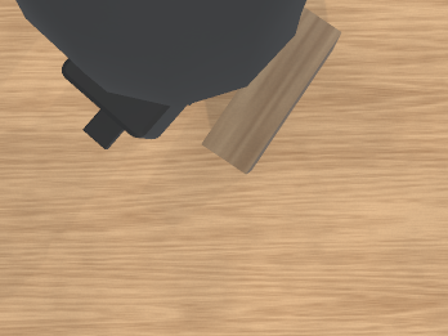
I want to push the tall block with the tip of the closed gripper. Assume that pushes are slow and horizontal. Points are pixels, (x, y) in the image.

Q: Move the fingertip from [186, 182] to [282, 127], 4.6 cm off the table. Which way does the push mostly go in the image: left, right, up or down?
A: right

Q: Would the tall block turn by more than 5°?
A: Yes
